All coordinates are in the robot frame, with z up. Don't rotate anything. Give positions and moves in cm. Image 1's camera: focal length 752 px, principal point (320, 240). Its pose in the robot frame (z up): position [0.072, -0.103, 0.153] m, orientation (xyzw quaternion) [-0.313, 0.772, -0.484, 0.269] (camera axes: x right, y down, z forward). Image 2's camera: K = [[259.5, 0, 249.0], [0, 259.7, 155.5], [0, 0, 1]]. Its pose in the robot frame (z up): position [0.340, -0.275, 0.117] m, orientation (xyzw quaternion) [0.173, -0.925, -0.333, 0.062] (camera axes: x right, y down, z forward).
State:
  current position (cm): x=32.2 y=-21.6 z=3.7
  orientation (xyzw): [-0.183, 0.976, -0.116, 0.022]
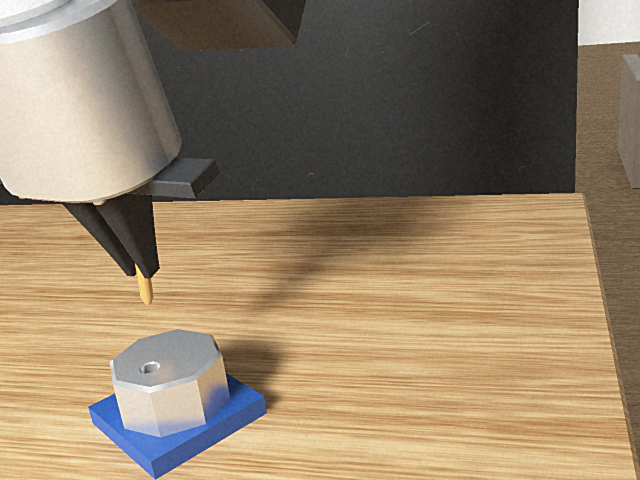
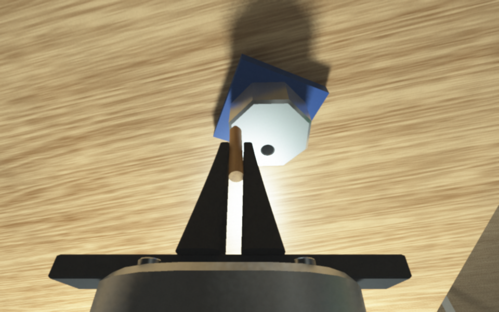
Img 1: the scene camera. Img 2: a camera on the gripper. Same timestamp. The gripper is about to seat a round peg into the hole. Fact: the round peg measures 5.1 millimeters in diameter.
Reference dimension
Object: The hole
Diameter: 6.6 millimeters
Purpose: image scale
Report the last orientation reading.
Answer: [-0.183, 0.976, -0.116, 0.022]
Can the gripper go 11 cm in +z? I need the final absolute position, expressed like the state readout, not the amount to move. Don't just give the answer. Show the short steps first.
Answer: Now at x=32.2 y=-21.6 z=3.7
Move by x=0.0 y=0.0 z=11.0
x: 32.2 + 0.0 = 32.2
y: -21.6 + 0.0 = -21.6
z: 3.7 + 11.0 = 14.7
=> x=32.2 y=-21.6 z=14.7
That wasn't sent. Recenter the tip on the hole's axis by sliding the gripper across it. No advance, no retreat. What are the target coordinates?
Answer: x=30.0 y=-20.1 z=3.7
